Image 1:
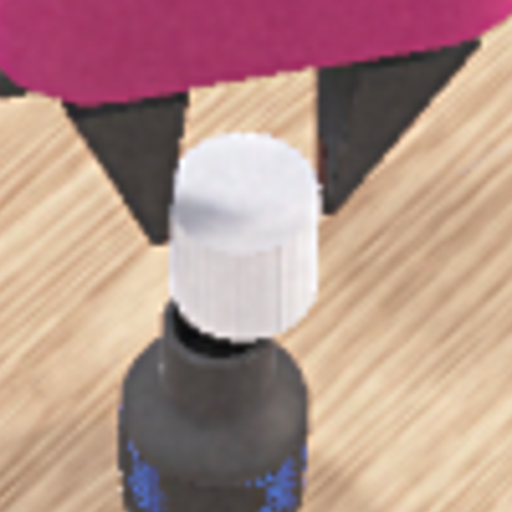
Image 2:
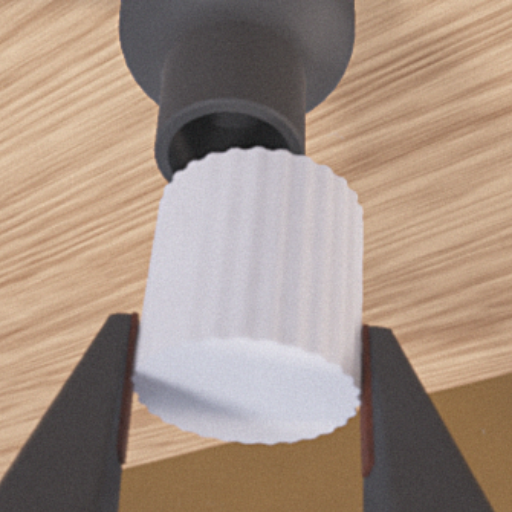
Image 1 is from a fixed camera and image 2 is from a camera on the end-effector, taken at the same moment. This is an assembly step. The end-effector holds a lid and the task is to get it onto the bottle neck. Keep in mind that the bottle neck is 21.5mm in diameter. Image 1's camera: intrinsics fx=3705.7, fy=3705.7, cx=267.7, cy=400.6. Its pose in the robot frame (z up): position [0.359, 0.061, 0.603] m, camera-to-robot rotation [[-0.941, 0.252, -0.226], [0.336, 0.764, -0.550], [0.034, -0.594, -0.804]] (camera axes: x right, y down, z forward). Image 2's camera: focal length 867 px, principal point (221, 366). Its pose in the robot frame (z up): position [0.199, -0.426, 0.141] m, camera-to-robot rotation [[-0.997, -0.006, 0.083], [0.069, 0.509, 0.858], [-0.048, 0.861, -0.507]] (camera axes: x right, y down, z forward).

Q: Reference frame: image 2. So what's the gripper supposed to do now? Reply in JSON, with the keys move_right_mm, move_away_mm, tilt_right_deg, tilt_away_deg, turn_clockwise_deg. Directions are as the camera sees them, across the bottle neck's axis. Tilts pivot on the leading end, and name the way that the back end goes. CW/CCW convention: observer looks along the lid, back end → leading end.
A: {"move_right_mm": -4.7, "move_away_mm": -0.1, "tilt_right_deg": 2, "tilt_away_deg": -2, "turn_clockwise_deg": 0}
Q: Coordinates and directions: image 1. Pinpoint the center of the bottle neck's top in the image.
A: (217, 321)
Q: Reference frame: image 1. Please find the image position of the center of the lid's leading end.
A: (243, 281)
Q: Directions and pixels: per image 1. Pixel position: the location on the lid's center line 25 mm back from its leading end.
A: (243, 199)
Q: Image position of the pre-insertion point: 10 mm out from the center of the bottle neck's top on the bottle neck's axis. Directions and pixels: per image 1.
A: (219, 288)
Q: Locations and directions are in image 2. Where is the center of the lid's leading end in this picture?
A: (260, 219)
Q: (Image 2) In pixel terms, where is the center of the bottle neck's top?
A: (229, 159)
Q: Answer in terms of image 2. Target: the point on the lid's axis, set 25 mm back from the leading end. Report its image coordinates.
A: (246, 382)
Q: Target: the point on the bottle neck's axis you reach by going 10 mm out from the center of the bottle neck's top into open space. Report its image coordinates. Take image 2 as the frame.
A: (226, 213)
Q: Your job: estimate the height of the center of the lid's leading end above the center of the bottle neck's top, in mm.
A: 10.7 mm
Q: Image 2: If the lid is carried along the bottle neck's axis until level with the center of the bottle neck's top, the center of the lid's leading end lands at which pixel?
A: (262, 160)
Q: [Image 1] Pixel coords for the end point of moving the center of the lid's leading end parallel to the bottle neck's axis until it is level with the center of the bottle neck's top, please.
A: (242, 316)
